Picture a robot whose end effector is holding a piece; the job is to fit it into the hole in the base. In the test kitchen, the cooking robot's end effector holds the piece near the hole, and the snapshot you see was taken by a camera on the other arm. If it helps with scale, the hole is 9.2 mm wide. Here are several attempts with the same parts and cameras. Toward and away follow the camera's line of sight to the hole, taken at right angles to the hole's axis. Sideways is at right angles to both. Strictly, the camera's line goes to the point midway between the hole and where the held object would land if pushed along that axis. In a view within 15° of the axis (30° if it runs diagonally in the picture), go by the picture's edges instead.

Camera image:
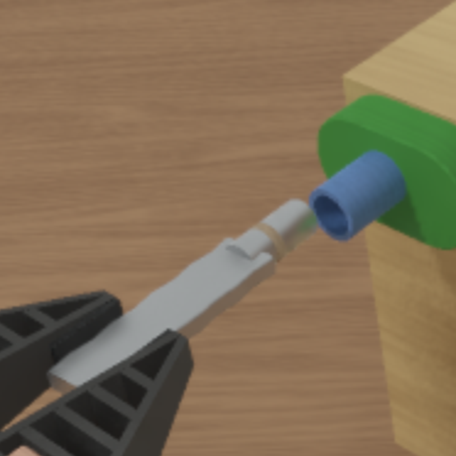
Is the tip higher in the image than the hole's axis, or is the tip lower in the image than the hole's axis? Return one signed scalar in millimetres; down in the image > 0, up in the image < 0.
-3.0

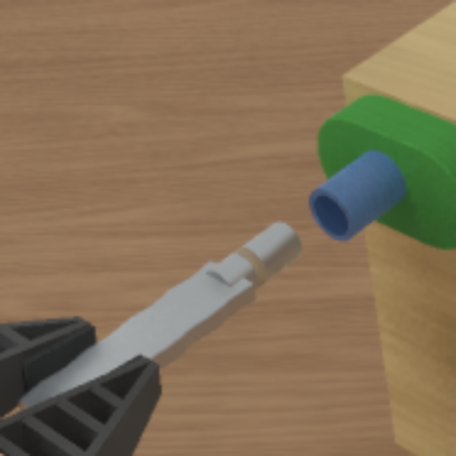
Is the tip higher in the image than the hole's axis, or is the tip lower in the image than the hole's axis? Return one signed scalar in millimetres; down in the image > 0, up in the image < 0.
-1.2

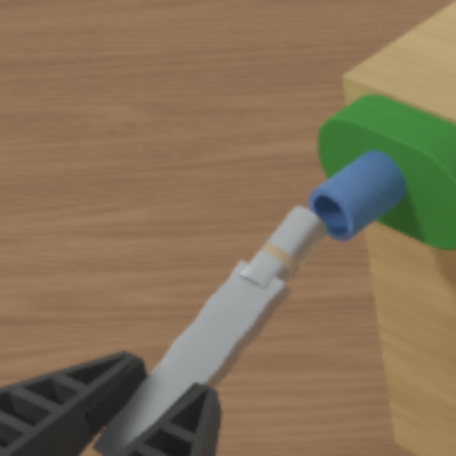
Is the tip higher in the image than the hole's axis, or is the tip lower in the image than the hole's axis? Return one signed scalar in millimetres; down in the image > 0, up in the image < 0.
-1.6

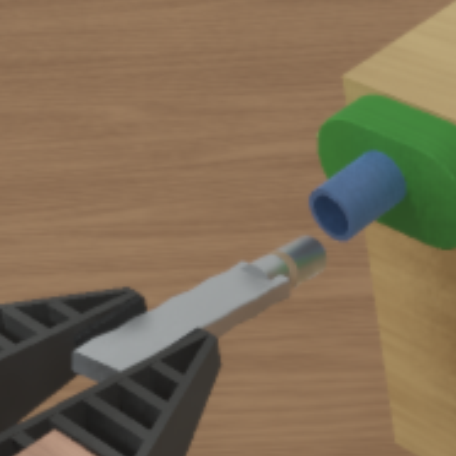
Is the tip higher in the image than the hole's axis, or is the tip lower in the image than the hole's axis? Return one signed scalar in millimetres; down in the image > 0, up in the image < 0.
3.8
